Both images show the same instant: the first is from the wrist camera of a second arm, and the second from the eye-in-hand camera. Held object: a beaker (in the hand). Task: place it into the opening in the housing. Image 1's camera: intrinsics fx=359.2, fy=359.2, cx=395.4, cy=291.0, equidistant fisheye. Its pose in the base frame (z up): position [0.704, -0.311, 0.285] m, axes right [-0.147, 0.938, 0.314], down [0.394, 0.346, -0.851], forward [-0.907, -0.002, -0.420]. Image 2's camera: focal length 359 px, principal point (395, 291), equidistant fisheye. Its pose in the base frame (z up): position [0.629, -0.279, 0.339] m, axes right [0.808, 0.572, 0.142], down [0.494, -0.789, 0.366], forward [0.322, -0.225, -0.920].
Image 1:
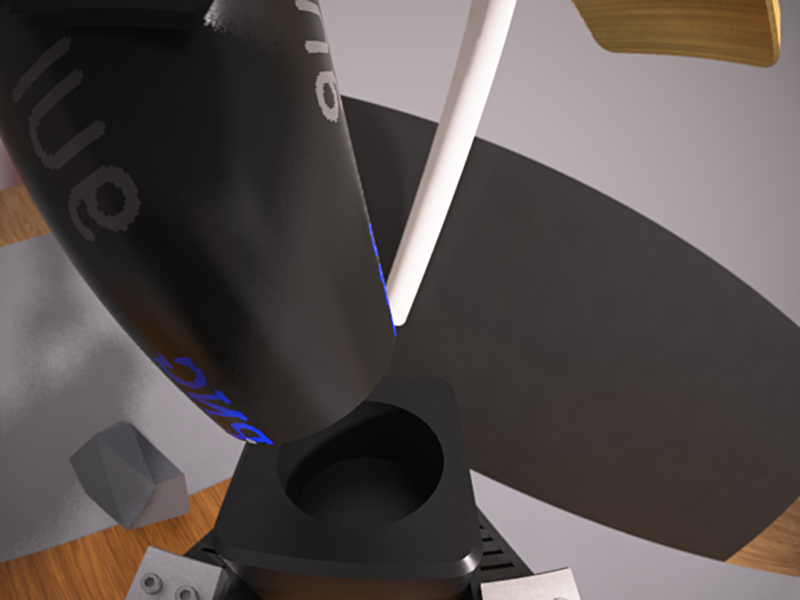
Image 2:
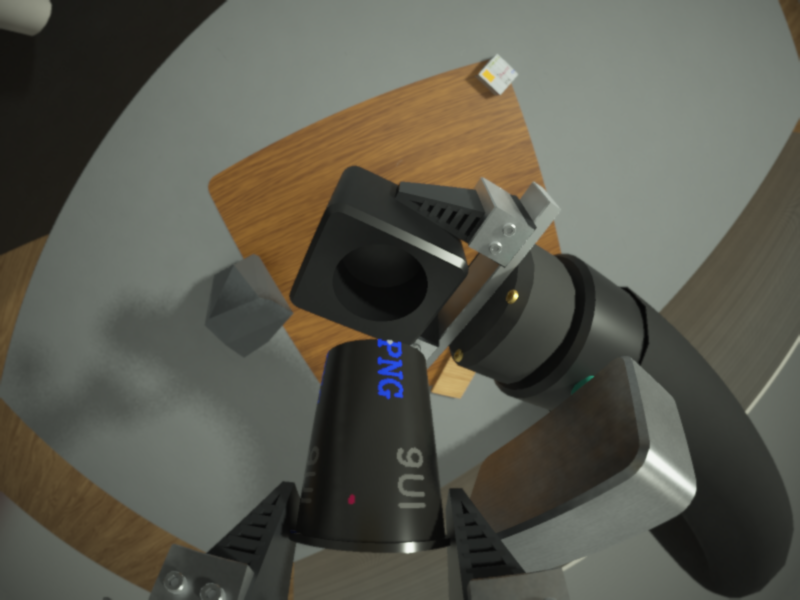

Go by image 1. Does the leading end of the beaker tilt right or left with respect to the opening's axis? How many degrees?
17 degrees right
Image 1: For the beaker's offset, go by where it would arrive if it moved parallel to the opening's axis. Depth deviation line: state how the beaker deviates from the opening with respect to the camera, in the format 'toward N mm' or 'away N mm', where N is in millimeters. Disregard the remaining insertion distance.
toward 1.8 mm
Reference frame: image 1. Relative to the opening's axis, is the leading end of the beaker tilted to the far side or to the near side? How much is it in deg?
5 degrees to the far side
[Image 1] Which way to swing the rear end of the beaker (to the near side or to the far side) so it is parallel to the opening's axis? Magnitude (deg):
5 degrees to the far side
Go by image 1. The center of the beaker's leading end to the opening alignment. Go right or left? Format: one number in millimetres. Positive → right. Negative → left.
7.6
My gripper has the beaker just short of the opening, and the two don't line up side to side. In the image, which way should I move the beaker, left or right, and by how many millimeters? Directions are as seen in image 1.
Right, 7.6 mm
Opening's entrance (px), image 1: (359, 455)
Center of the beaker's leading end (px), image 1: (296, 356)
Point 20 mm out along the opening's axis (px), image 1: (351, 372)
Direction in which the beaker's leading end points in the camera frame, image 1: [0.26, 0.80, 0.54]
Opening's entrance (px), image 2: (379, 285)
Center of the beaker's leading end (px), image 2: (375, 361)
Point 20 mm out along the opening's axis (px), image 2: (376, 328)
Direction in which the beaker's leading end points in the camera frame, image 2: [0.01, -0.82, 0.57]
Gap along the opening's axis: 25.3 mm
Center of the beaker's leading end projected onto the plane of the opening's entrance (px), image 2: (380, 304)
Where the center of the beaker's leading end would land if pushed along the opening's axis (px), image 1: (319, 469)
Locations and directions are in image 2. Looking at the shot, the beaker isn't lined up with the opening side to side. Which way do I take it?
Left
